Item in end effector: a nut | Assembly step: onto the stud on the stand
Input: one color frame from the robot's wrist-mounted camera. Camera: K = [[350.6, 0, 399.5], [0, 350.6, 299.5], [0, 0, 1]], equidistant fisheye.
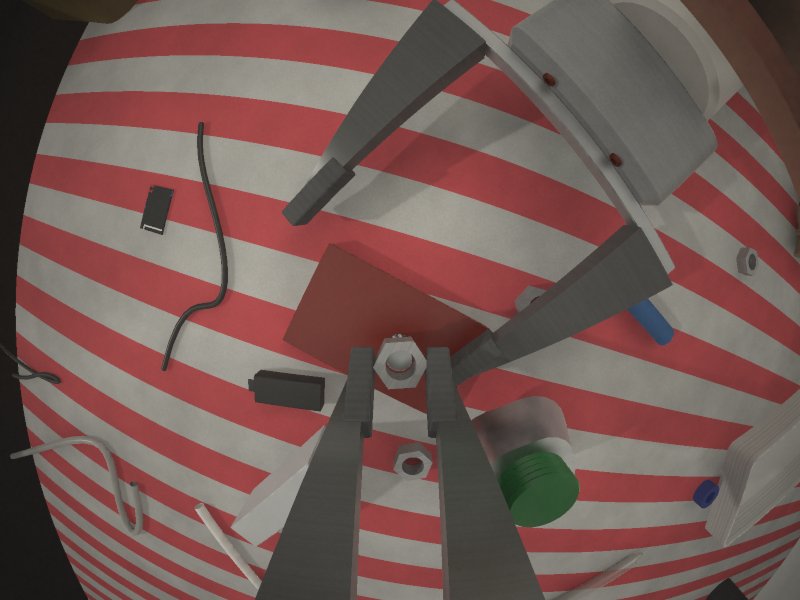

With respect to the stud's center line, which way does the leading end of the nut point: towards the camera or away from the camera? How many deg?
Away, 2.5 degrees
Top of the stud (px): (399, 358)
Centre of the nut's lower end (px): (399, 359)
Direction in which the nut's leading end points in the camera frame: [-0.07, -0.08, 0.99]
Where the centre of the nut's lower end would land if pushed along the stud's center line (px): (399, 358)
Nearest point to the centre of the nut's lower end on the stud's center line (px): (399, 359)
